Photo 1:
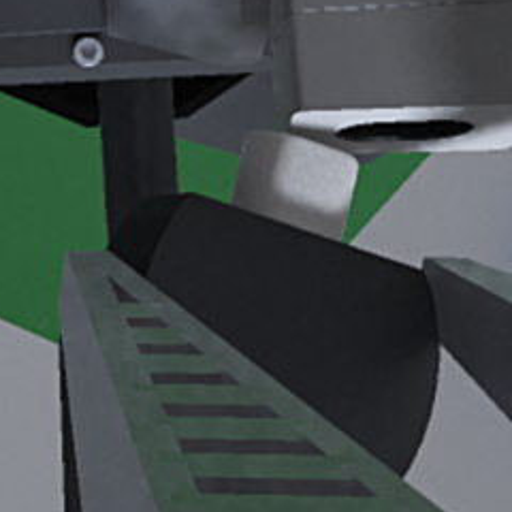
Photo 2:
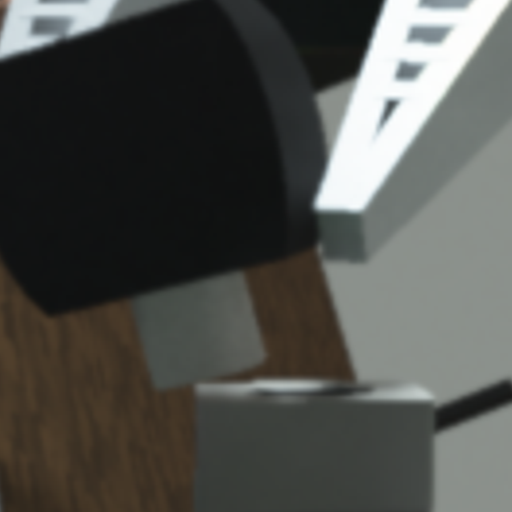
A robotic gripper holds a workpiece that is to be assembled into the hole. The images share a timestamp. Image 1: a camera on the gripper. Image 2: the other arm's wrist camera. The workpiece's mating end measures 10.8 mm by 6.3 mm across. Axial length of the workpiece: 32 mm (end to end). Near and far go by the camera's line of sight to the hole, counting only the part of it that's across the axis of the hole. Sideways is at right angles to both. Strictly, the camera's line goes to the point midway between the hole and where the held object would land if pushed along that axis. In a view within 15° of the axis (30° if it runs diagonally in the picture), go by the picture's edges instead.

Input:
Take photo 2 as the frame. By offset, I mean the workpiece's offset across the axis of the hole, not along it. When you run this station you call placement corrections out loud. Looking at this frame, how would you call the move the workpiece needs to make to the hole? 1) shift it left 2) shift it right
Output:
2
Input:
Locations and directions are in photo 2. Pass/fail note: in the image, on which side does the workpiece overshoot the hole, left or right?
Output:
Left
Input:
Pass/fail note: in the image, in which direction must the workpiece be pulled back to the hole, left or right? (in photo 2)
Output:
Right
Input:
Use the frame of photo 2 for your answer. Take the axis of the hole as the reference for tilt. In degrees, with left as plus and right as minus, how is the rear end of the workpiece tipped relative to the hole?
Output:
+16°
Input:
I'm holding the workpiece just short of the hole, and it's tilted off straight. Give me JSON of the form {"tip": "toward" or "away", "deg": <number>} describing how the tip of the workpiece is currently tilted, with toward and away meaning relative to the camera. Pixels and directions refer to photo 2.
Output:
{"tip": "away", "deg": 3}
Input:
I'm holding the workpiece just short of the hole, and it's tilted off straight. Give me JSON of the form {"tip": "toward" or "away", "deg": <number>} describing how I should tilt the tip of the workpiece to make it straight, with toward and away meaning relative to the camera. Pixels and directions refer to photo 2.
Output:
{"tip": "toward", "deg": 3}
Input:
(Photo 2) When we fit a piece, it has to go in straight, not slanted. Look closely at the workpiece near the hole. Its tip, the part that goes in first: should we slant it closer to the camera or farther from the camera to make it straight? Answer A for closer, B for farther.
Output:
A
